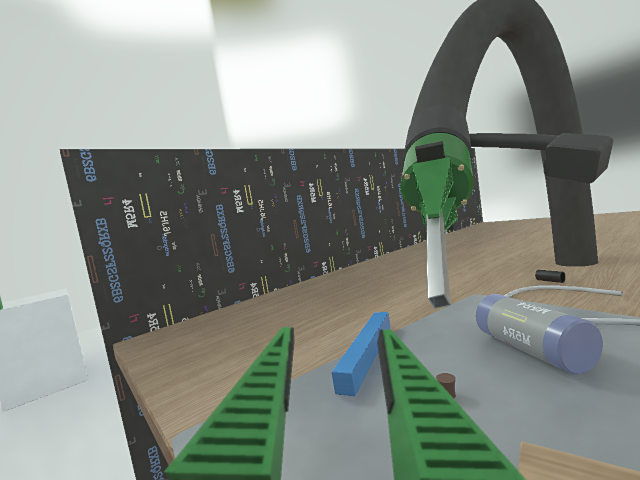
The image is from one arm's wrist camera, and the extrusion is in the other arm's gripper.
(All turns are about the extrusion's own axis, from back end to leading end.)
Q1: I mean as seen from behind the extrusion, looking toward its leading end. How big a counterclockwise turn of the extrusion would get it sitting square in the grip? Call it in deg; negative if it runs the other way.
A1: 15
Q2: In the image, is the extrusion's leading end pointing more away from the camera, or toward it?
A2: toward
